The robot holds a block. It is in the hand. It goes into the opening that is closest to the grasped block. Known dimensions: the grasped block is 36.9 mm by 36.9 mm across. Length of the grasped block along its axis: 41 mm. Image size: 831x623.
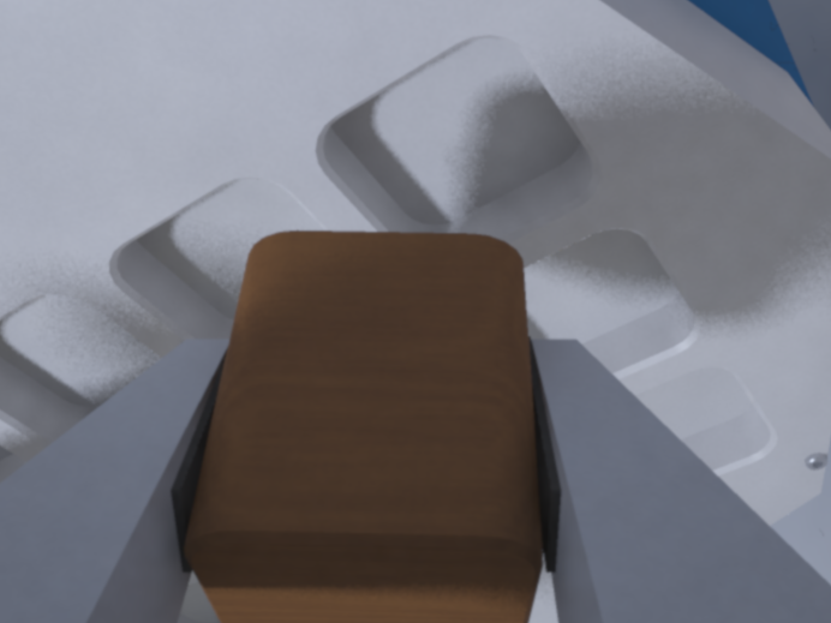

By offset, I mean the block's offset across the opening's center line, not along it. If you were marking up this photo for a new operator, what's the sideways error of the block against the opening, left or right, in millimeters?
Left, 13.0 mm
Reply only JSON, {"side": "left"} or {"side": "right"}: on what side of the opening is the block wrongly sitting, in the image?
{"side": "left"}
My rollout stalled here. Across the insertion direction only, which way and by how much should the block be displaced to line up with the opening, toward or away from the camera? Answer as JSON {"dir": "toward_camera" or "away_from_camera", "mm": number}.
{"dir": "toward_camera", "mm": 2.5}
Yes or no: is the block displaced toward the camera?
No
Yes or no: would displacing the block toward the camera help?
Yes
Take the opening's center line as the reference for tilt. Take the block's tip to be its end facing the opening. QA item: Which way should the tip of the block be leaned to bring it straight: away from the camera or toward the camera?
The tip should be leaned 8° away from the camera.
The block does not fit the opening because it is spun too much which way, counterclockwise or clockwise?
clockwise
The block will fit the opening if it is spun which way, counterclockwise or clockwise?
counterclockwise
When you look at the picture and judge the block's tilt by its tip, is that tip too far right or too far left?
The tip is too far right.
